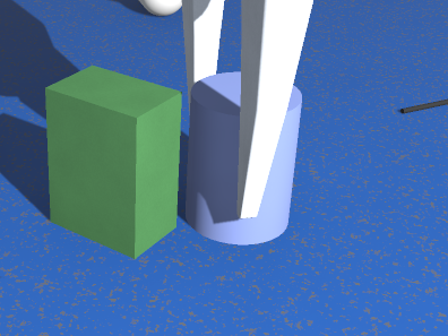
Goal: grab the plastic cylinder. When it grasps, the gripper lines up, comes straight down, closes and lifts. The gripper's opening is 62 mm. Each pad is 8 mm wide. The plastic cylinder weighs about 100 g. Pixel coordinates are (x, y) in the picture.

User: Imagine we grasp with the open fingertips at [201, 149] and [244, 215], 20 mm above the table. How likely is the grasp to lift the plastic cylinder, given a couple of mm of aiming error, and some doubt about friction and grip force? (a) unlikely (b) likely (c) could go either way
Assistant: b
